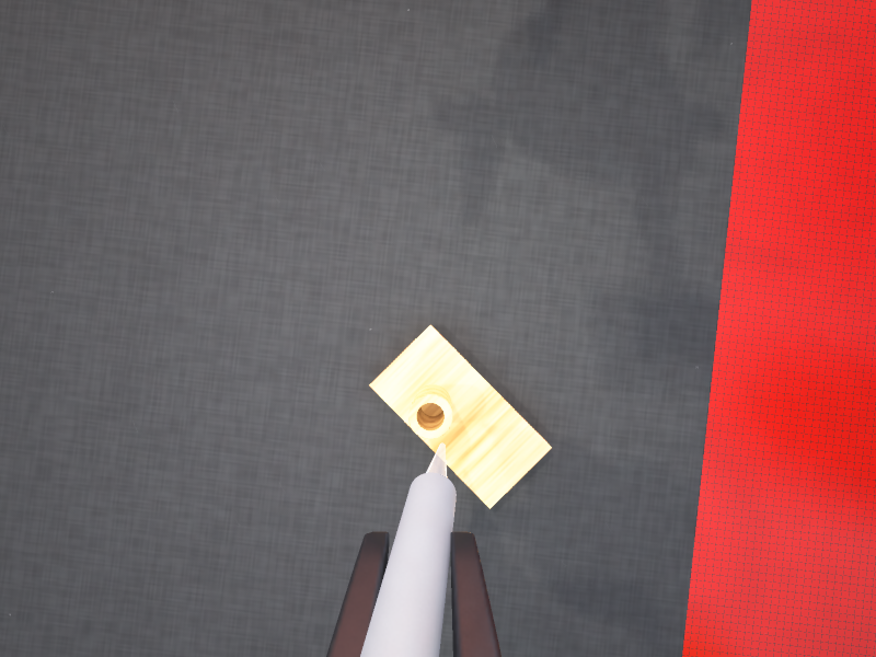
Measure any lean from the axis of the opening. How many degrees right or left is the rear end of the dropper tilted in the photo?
6° left.
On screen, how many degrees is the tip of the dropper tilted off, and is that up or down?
14°, up
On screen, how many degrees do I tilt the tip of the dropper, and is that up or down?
14°, down
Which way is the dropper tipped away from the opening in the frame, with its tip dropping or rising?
rising
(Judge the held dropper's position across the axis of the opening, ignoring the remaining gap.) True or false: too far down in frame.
True
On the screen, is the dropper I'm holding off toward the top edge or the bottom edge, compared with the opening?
bottom
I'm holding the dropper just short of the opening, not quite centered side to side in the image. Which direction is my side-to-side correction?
Leftward.
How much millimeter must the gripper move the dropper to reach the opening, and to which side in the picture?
5.2 mm to the left
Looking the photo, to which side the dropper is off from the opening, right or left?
Right
